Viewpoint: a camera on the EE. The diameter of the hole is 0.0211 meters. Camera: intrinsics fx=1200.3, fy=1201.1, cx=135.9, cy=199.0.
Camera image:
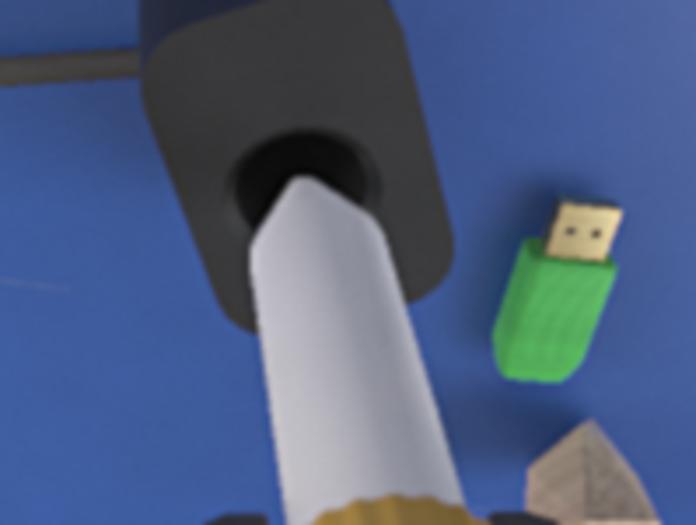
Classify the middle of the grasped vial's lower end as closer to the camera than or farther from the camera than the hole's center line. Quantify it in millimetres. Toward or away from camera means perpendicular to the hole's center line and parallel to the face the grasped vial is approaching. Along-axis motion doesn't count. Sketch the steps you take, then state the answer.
Tip at (303, 190), hole at (302, 196)
Gap along the axis ≈ 1.4 mm
Pushed straight in, it lands at (302, 186)
Its miss has a component of 10.0 px closer to the camera
Scale that way ≈ 5.43 px/mm
Offset = 10.0 / 5.43 = 1.8 mm
So: Closer, 1.8 mm
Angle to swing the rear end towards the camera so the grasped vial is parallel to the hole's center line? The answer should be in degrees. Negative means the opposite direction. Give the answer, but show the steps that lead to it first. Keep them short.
Tip at (303, 190)
50 mm back along its center line: (353, 417)
If it were straight, that would be at (354, 405)
The difference has a component of 11.1 px farther from the camera
At about 6.3 px/mm, that's 11.1 / 6.3 = 1.8 mm
Its rear end leans asin(1.8 / 50) = 2° that way, so its tip points closer to the camera
So: 2
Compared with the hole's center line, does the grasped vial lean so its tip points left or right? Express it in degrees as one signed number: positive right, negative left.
1
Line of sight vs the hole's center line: 32°
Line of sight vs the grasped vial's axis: 34°
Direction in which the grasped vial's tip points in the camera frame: [0.00, -0.55, 0.83]
